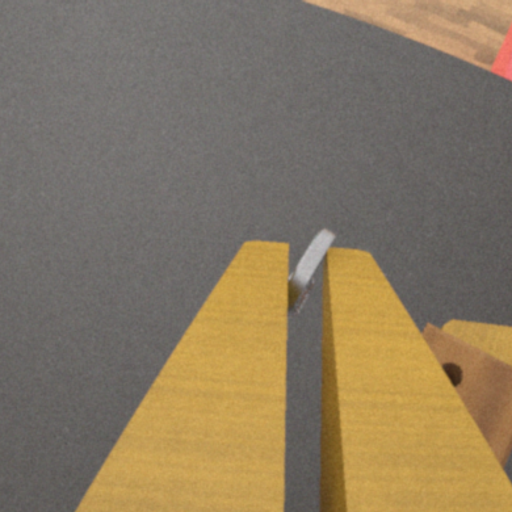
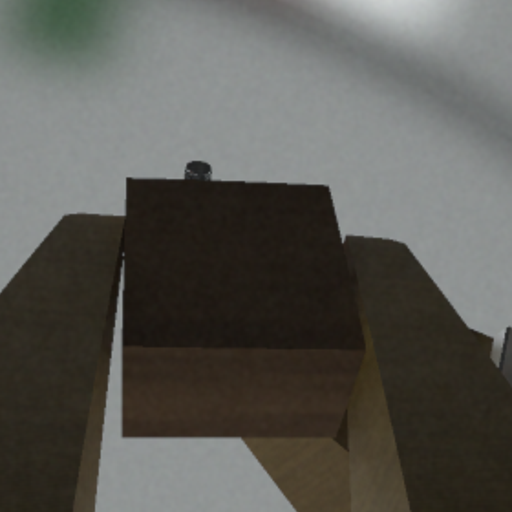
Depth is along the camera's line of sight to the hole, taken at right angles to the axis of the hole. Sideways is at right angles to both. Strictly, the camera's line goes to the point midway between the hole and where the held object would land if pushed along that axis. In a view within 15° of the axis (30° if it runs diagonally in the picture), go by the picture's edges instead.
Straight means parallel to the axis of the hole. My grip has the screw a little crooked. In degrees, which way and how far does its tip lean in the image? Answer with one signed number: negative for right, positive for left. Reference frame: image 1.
8°
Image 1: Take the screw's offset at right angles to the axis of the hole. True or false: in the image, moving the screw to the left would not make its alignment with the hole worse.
False
